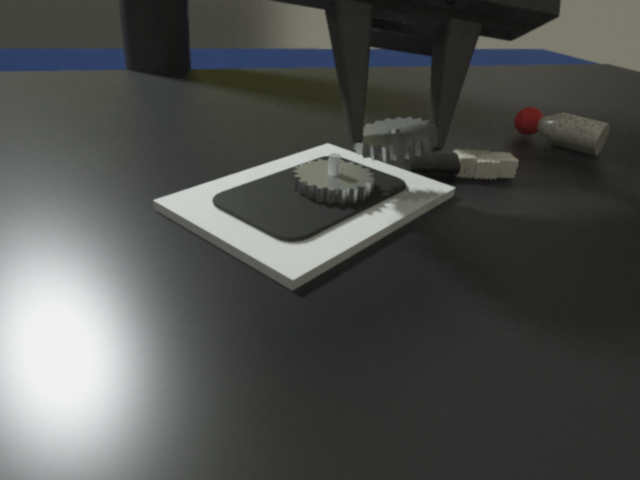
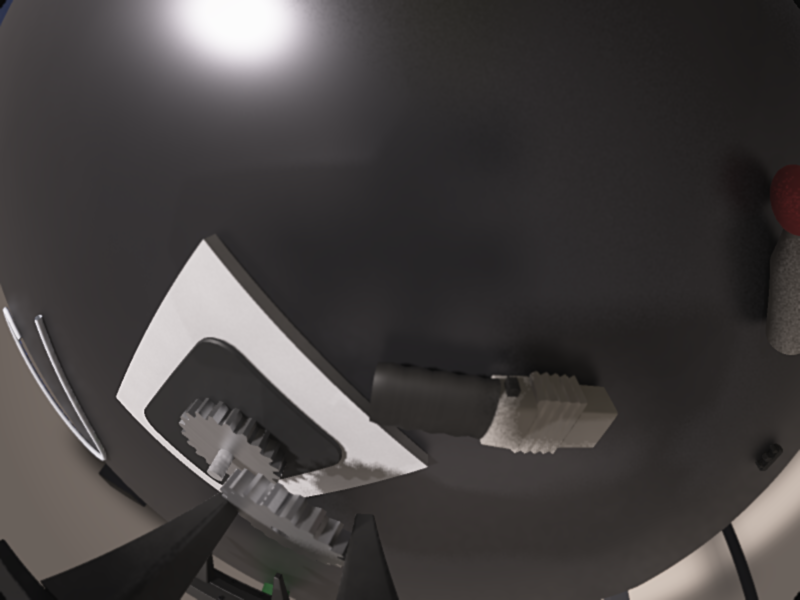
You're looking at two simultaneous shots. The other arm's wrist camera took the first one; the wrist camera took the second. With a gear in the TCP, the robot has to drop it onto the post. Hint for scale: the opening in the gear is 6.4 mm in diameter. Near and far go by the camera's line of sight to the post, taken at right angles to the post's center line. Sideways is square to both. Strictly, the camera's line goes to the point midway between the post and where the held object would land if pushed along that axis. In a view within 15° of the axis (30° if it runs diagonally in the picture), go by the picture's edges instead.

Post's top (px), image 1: (335, 155)
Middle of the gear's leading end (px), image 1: (395, 144)
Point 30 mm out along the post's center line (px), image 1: (340, 96)
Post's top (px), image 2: (214, 475)
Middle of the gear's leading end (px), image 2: (292, 514)
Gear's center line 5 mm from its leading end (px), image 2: (284, 526)
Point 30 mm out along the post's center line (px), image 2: (176, 545)
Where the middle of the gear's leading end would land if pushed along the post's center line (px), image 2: (297, 500)
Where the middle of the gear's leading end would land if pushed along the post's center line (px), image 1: (394, 154)

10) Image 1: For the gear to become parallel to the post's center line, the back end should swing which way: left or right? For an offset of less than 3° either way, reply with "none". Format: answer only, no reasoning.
Right

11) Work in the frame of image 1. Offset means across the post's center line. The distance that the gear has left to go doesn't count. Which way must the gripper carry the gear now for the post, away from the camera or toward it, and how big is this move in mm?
Toward the camera, 10.4 mm.

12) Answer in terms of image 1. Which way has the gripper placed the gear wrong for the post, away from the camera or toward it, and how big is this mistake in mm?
Away from the camera, 10.4 mm.

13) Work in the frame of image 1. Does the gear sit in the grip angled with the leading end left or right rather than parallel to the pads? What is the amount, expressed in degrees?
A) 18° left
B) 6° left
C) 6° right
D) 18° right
D

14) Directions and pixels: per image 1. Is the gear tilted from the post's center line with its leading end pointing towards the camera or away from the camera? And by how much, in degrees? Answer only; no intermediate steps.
3° away

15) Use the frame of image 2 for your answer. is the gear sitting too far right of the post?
yes

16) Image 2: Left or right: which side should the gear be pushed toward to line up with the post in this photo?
left
